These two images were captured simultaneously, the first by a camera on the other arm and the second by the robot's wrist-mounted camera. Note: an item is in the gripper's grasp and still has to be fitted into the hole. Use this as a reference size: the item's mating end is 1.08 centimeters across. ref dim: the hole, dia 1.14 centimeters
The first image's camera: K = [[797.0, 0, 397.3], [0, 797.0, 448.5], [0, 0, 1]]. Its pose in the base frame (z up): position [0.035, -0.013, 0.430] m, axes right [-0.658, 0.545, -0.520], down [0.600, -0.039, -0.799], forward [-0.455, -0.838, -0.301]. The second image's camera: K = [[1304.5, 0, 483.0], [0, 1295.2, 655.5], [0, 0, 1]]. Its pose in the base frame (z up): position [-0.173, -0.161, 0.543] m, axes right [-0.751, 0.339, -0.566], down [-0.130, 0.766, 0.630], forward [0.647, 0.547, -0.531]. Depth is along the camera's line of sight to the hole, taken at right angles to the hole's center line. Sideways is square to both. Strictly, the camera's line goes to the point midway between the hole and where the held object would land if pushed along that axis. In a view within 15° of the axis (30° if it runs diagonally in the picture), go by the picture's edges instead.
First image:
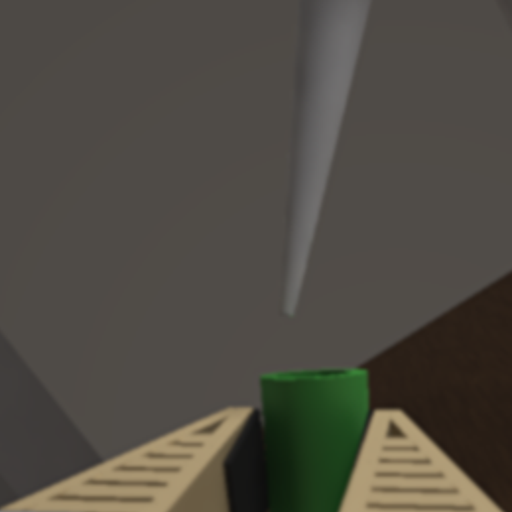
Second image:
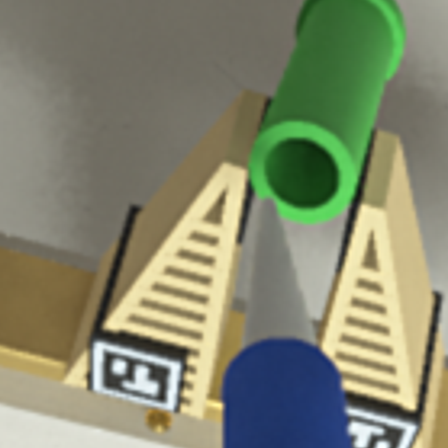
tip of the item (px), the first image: (286, 314)
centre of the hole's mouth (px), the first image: (313, 373)
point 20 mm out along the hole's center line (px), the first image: (305, 236)
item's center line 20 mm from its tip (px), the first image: (307, 176)
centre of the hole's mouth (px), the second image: (302, 174)
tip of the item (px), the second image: (268, 203)
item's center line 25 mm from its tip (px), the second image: (275, 287)
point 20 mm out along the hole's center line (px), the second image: (278, 242)
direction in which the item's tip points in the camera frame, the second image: [-0.15, -0.69, 0.71]
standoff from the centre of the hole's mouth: 8.9 mm
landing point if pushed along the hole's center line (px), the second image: (279, 174)
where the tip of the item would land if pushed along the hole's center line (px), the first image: (290, 375)
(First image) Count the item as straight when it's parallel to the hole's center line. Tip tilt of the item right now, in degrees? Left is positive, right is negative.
+12°
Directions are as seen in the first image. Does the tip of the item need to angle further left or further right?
Further right
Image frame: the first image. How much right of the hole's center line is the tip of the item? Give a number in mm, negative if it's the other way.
-3.4
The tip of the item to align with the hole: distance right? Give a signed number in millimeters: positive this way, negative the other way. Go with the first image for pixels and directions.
3.4
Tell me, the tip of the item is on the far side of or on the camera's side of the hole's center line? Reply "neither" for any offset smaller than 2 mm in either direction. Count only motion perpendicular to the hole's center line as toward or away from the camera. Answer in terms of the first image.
neither
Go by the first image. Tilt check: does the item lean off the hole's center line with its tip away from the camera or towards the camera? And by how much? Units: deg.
4° towards
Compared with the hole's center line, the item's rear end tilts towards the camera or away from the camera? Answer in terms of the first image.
away
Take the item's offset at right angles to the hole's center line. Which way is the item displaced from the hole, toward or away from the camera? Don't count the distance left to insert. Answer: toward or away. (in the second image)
away
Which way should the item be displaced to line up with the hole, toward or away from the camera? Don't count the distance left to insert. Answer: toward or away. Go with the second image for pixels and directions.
toward
